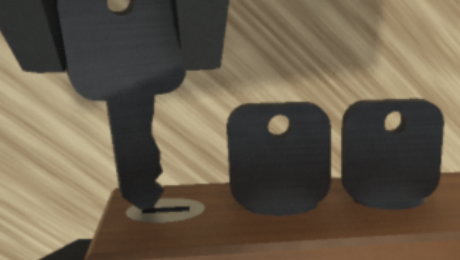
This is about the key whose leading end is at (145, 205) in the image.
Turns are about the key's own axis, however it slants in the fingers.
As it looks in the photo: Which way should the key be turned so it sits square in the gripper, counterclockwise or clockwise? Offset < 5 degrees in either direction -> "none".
Clockwise
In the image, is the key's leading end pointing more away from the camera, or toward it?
Away
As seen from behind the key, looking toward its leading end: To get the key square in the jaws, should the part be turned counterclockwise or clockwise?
Clockwise
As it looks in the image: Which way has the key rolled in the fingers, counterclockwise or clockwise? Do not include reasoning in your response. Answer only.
Counterclockwise
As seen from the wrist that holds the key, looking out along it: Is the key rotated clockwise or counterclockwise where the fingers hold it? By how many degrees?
Counterclockwise, 16.5 degrees
